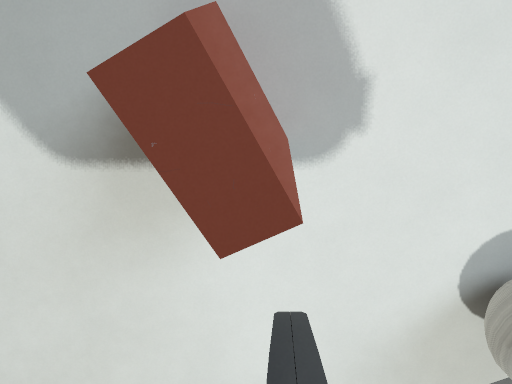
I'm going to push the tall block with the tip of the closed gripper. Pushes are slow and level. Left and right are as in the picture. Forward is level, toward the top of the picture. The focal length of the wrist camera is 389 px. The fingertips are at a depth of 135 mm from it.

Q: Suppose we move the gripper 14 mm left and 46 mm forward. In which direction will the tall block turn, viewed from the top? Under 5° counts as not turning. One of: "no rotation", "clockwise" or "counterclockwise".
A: no rotation

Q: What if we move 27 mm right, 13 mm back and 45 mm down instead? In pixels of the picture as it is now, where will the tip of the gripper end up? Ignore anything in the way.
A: (340, 266)

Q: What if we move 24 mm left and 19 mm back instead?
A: (223, 356)
